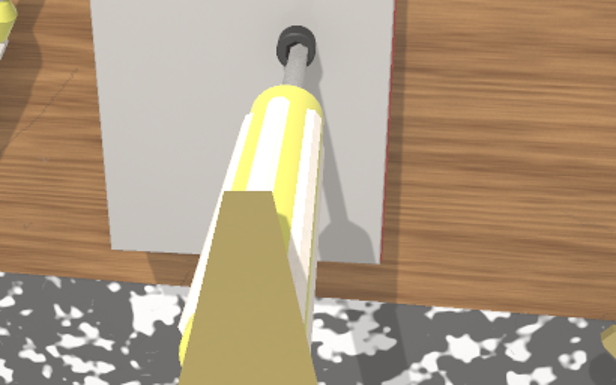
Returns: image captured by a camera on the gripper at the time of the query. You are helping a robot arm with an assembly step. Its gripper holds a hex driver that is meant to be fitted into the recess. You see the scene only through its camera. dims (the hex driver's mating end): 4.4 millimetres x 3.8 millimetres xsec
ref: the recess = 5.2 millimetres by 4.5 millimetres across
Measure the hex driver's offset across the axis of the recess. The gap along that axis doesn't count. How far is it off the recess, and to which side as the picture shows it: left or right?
0.8 mm to the right
